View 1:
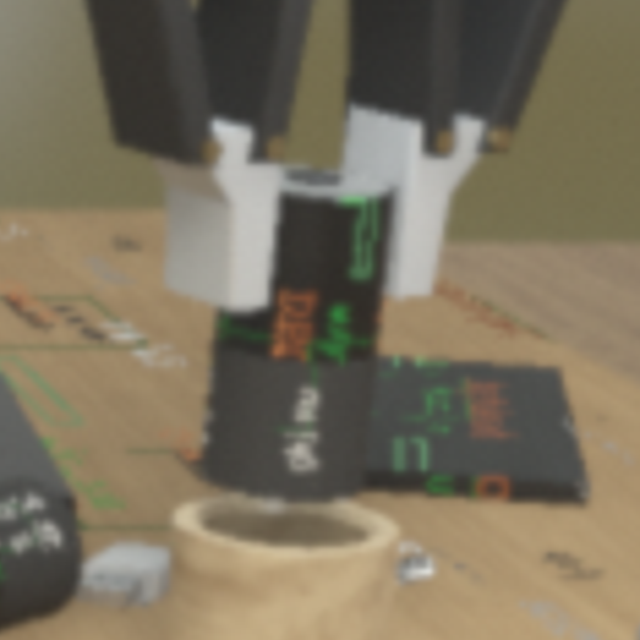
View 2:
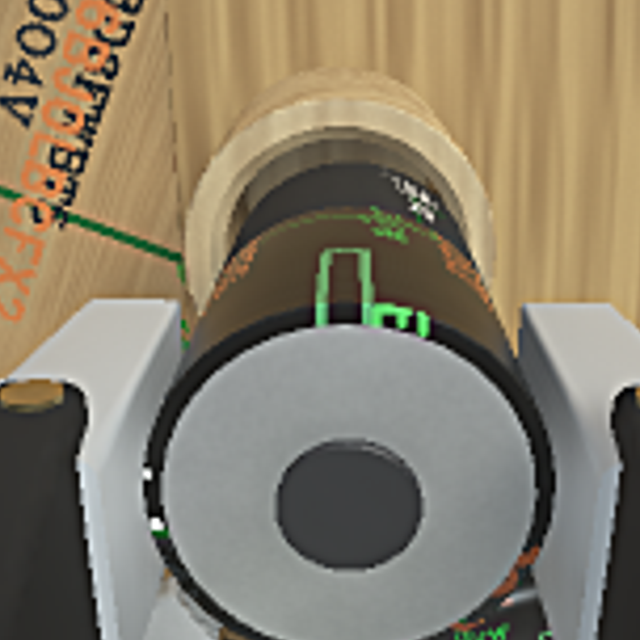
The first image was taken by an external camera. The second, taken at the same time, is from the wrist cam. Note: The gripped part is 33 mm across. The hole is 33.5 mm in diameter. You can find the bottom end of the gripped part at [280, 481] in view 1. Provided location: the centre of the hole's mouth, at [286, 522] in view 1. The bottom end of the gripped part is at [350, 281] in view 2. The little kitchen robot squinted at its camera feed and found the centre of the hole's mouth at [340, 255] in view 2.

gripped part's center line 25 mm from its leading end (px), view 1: [293, 360]
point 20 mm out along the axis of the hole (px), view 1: [293, 426]
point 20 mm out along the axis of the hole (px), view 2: [342, 301]
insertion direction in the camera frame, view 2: [-0.04, -0.36, 0.93]
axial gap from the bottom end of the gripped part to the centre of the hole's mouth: 8.4 mm
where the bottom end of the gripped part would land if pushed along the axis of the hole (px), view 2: [349, 263]
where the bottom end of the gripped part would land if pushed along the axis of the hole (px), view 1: [277, 522]
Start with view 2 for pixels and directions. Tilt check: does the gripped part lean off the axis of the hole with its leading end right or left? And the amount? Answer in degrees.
1° right
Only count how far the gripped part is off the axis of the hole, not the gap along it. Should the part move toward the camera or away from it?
toward
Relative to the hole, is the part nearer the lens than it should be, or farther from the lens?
Farther
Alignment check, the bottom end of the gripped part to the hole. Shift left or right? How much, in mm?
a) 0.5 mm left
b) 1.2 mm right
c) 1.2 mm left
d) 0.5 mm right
c
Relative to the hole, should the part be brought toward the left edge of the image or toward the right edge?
It should be brought toward the left edge.
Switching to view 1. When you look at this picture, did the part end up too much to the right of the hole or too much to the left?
left
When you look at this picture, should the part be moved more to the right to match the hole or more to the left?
right
